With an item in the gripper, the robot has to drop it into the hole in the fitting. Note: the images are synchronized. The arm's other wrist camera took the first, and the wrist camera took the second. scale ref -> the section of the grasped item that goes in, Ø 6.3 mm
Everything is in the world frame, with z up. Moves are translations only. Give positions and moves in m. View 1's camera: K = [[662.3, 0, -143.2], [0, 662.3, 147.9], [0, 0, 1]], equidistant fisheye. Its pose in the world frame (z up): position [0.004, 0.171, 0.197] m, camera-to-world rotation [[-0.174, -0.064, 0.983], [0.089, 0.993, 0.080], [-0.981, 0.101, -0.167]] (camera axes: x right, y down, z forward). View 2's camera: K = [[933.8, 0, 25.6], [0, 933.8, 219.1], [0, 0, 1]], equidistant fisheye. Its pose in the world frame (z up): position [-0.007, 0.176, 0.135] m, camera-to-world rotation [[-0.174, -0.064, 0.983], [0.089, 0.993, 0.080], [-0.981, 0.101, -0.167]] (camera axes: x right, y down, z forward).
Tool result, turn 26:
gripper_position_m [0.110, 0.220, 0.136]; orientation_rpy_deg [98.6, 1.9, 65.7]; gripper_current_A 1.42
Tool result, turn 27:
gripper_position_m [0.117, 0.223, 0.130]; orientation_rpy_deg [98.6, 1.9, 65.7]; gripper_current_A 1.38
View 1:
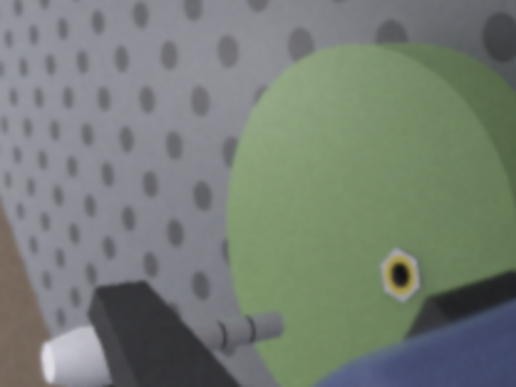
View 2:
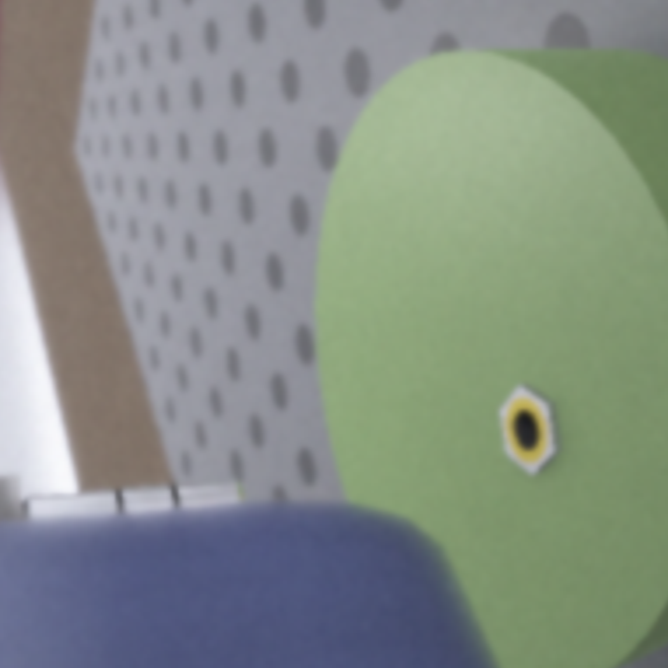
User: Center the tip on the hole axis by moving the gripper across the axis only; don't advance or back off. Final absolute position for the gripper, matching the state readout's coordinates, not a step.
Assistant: [0.117, 0.223, 0.130]
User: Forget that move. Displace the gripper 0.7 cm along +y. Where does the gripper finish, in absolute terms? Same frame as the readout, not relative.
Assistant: [0.117, 0.230, 0.130]
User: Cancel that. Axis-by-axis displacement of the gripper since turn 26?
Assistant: [0.007, 0.003, -0.006]
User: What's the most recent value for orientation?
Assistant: [98.6, 1.9, 65.7]
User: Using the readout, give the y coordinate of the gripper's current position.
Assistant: 0.223 m
